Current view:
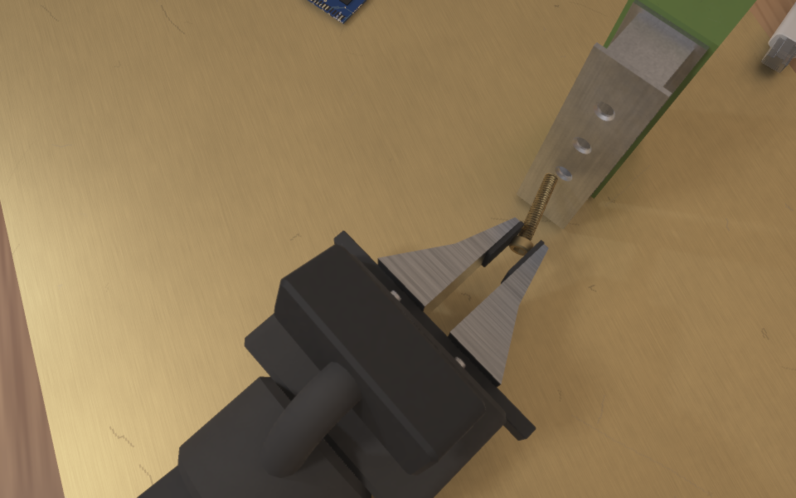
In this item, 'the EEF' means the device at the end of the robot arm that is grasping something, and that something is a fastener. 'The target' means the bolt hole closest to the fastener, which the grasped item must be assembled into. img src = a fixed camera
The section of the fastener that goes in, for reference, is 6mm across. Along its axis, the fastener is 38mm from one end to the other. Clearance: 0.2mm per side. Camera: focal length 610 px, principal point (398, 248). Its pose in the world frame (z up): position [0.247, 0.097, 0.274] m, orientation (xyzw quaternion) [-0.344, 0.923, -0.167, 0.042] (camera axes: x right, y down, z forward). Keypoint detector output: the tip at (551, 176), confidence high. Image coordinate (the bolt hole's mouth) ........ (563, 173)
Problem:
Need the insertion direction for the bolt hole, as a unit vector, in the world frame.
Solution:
[0.00, -1.00, 0.00]
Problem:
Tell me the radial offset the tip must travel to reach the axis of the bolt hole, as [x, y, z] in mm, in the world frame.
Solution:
[-3.2, 0.0, 3.2]
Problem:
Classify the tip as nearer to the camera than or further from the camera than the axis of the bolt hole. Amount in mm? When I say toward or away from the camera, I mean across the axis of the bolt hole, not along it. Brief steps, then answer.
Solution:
Tip at (551, 176), bolt hole at (563, 173)
Gap along the axis ≈ 2.7 mm
Pushed straight in, it lands at (555, 172)
Its miss has a component of 4.2 px further from the camera
Scale that way ≈ 1.25 px/mm
Offset = 4.2 / 1.25 = 3.4 mm
Answer: 3.4 mm further
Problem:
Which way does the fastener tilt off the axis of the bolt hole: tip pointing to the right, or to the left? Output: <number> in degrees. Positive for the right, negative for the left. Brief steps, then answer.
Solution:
Tip at (551, 176)
30 mm back along its center line: (525, 235)
If it were straight, that would be at (510, 225)
The difference has a component of 18.3 px to the right
At about 2.43 px/mm, that's 18.3 / 2.43 = 7.5 mm
Its rear end leans asin(7.5 / 30) = 14° that way, so its tip points to the left
Answer: -14
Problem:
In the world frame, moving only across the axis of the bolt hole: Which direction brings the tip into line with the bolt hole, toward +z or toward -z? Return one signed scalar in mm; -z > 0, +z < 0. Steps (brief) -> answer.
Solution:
Move to the right ≈ 3.0 mm, along [-1.00, 0.00, -0.08]
Move further from the camera ≈ -3.4 mm, along [0.08, 0.00, -1.00]
z: 3.0 × -0.08 + -3.4 × -1.0 = 3.2 mm
Answer: -3.2
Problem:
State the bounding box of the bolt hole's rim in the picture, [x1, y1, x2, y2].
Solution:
[557, 167, 570, 179]
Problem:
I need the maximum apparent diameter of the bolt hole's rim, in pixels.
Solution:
15
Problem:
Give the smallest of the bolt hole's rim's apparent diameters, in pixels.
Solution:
8
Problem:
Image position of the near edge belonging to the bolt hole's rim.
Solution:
(566, 170)
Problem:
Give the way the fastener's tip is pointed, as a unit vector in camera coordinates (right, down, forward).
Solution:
[0.44, -0.85, 0.31]
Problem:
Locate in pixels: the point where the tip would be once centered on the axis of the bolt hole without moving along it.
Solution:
(560, 177)
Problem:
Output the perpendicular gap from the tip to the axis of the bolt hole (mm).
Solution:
4.5
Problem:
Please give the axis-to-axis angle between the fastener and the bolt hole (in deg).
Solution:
15
